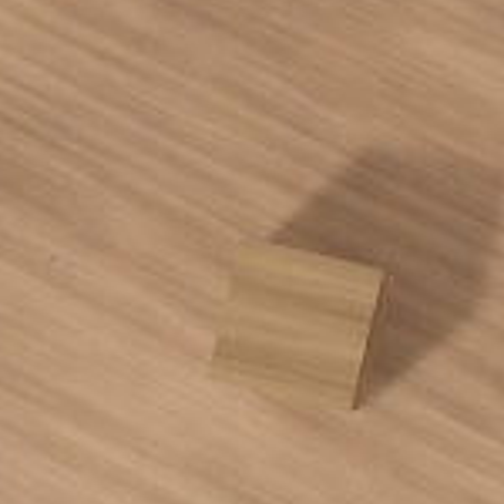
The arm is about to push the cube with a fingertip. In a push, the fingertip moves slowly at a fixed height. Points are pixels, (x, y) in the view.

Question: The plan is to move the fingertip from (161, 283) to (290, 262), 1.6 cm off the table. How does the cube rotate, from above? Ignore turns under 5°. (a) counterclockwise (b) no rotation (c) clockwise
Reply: c
